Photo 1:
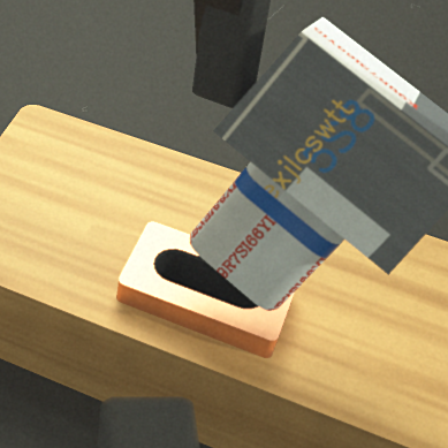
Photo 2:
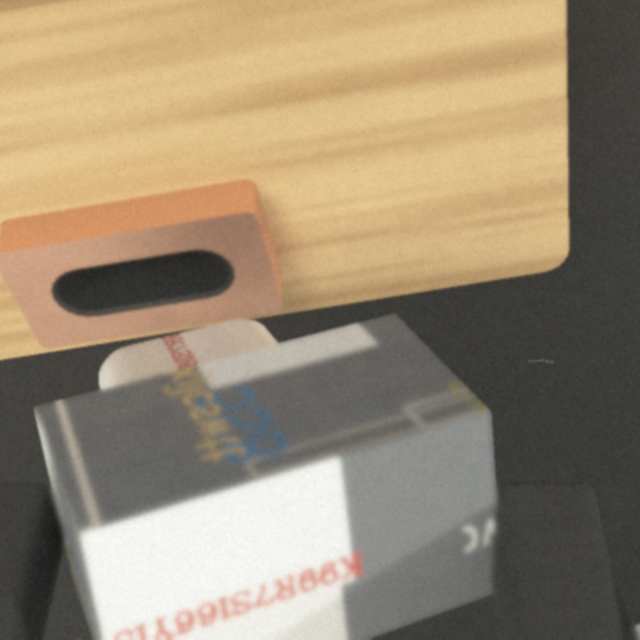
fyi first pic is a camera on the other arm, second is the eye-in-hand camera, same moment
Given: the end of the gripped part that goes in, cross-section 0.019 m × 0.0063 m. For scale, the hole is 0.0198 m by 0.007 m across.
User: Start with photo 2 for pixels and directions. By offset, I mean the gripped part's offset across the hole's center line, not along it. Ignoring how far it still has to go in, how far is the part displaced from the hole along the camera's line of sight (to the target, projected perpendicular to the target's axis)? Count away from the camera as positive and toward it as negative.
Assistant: +2.6 mm
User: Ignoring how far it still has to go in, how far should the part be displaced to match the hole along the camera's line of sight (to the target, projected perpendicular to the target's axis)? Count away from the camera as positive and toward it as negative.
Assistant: -2.6 mm
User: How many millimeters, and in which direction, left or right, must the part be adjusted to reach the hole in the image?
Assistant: 5.0 mm, left
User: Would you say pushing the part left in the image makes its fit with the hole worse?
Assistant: No
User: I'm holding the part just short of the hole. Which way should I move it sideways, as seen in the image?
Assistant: Left.
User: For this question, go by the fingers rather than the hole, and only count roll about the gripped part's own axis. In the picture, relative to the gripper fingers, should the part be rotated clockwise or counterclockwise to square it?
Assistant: It should be rotated clockwise.
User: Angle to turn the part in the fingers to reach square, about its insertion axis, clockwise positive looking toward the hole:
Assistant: +6°
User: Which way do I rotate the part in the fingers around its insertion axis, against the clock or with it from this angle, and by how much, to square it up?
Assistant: With the clock, 6°
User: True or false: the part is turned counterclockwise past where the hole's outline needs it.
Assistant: False
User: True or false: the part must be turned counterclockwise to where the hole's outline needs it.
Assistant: True
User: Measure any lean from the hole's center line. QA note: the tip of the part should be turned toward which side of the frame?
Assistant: Right
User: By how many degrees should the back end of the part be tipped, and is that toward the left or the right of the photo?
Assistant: 13°, toward the left.
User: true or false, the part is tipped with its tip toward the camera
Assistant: false
